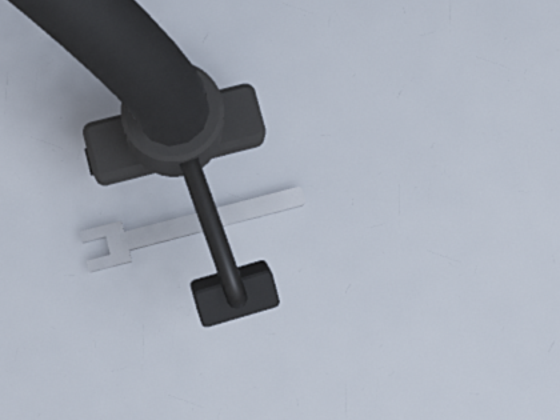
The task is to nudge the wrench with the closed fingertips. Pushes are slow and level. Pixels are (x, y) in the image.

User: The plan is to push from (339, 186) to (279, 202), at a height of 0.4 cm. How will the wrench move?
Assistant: It slides along with almost no turn.

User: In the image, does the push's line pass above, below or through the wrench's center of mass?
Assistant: Through it

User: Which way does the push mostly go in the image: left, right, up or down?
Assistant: left
